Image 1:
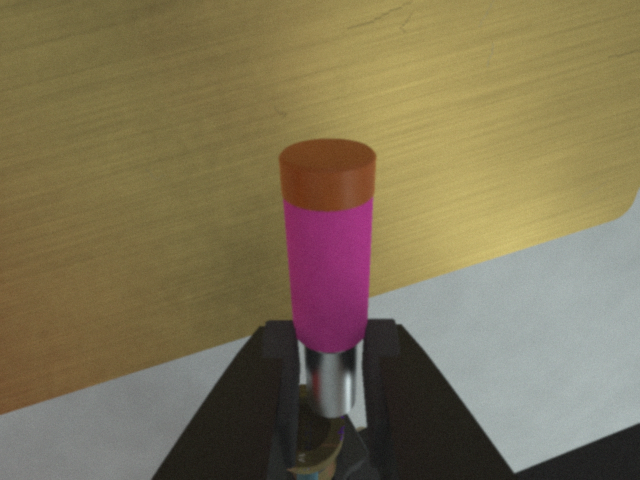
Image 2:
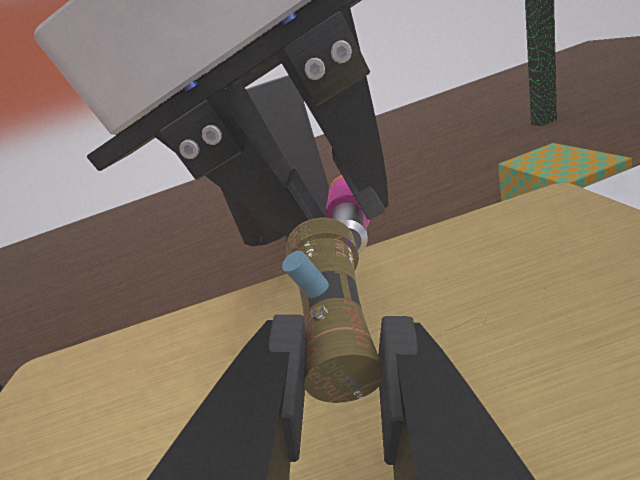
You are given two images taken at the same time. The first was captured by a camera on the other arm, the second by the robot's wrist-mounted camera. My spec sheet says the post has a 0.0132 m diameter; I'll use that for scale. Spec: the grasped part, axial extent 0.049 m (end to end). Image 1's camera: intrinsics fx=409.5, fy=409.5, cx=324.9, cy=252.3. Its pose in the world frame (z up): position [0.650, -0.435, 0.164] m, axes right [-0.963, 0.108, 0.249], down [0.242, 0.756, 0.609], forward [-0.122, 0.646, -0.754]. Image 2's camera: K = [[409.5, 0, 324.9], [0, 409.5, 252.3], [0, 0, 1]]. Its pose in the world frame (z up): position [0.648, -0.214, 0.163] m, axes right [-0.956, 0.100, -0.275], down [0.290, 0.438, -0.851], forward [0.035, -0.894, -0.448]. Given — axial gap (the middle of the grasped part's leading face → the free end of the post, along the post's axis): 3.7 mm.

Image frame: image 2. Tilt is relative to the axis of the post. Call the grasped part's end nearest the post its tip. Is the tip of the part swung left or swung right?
It's swung left.

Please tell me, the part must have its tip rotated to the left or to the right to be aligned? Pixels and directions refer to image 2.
To the right.

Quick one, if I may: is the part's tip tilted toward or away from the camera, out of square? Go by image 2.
Toward

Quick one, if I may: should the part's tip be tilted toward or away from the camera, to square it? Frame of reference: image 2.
Away

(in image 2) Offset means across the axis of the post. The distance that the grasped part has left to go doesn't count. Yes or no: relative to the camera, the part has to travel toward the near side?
Yes

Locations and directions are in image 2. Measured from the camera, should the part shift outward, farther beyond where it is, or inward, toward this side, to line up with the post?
Inward

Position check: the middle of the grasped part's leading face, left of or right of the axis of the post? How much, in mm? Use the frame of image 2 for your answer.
Left, 8.5 mm

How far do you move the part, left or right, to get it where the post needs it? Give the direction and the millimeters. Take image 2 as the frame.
8.5 mm right
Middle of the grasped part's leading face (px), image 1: (304, 423)
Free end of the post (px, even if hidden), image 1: (331, 401)
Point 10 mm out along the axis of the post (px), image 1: (332, 424)
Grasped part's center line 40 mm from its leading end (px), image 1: (310, 455)
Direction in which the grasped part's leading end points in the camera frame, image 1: [-0.01, -0.61, -0.79]
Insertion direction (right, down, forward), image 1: [-0.02, -0.85, -0.53]
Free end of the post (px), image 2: (347, 241)
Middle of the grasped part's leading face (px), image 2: (320, 245)
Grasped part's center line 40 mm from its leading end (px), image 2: (338, 347)
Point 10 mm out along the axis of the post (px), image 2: (347, 252)
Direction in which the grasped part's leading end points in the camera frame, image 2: [-0.12, -0.63, 0.77]
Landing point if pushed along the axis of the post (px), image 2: (321, 241)
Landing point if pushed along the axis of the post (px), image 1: (303, 414)

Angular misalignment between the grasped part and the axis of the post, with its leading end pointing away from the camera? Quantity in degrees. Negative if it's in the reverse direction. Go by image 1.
-20

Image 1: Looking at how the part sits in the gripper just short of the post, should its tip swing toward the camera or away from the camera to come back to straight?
Its tip should swing 20° away from the camera.

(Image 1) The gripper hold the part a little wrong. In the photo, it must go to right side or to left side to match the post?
Right side
